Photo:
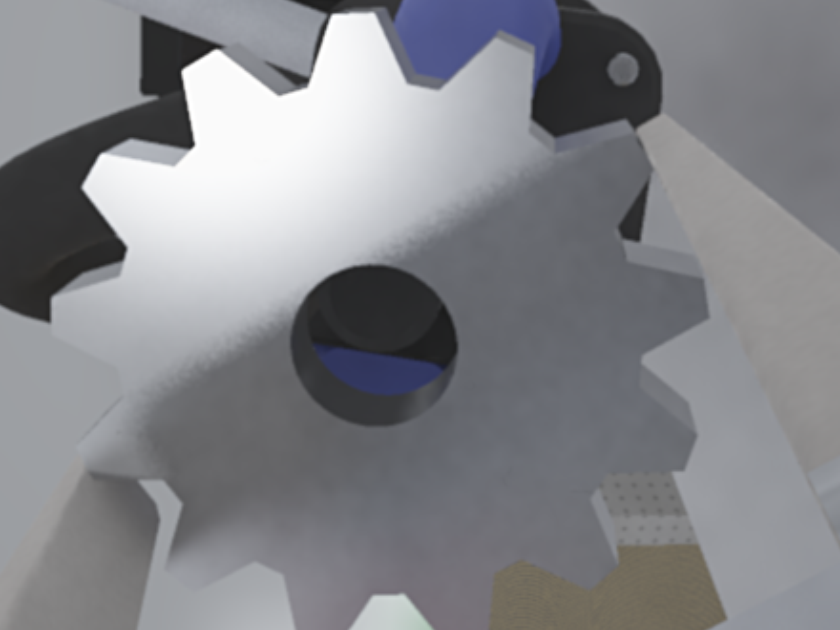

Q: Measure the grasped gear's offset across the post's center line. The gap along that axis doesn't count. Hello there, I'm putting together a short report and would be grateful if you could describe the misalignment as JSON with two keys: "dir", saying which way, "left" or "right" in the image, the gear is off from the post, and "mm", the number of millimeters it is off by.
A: {"dir": "right", "mm": 1.3}
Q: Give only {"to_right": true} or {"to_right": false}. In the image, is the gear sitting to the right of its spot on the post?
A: {"to_right": true}
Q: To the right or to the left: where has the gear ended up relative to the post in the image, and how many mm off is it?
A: To the right, 1.3 mm
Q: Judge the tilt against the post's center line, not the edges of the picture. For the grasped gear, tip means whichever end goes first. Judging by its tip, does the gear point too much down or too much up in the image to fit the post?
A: up
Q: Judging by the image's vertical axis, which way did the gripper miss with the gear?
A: Down
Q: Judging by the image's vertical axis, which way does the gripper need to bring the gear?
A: Up
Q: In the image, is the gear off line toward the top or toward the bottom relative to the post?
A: Toward the bottom
